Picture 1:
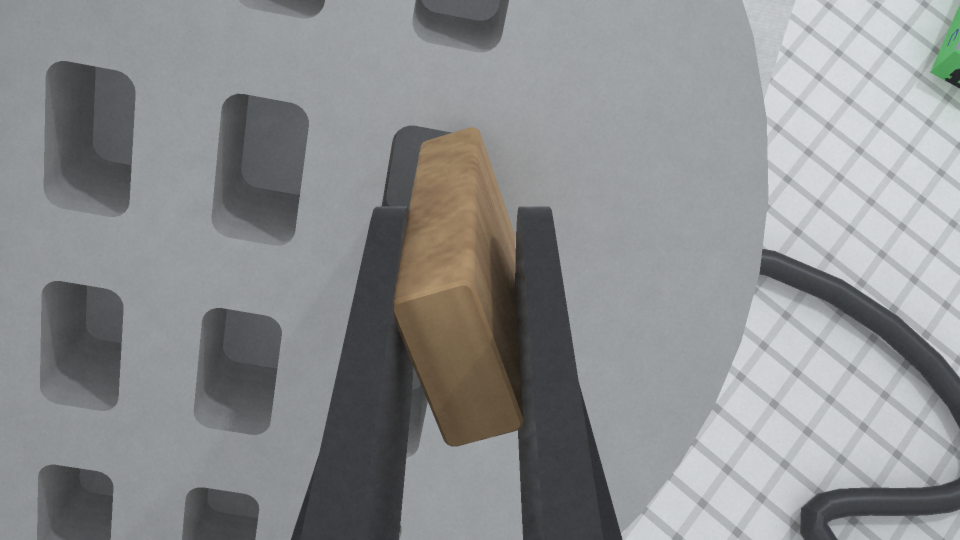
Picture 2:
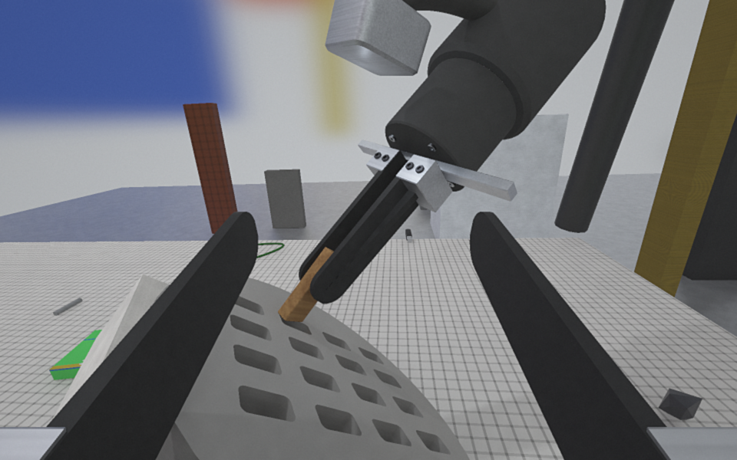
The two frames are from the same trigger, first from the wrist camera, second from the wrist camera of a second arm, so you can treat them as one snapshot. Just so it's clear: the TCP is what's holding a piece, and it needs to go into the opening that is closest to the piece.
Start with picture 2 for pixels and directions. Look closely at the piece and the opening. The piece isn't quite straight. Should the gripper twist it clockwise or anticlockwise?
clockwise
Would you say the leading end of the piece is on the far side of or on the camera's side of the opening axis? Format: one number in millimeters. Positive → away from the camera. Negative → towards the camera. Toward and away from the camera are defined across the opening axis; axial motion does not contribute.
3.4
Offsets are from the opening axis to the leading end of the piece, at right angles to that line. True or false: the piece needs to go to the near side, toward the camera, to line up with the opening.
True
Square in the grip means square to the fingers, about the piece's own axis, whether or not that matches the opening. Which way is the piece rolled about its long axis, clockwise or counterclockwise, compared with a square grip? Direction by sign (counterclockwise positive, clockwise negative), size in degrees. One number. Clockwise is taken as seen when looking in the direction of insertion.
18.0
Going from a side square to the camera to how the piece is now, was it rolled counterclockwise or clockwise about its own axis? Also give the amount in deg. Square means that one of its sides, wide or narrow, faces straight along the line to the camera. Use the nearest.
31.4 degrees clockwise
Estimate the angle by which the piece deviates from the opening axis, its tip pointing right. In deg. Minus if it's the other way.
-1.2
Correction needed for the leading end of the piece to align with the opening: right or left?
Right
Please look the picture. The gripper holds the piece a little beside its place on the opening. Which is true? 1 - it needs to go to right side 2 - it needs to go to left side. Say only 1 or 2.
1
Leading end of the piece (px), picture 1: x=468, y=192
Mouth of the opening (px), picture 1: x=425, y=201
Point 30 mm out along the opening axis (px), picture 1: x=412, y=303
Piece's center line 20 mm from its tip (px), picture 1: x=465, y=255
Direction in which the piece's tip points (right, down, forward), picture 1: [0.01, -0.44, 0.90]
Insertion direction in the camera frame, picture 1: [0.00, -0.42, 0.91]
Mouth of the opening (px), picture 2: x=295, y=324
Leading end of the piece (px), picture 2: x=290, y=317
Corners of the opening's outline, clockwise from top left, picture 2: x=278, y=312, x=307, y=325, x=312, y=335, x=282, y=323
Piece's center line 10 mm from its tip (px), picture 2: x=300, y=303
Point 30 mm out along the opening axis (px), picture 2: x=326, y=280
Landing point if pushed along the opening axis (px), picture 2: x=289, y=317
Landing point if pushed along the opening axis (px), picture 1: x=468, y=191
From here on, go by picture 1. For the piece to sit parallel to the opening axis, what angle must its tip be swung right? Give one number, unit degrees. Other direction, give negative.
-0.7
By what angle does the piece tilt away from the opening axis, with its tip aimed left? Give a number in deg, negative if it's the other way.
-0.7
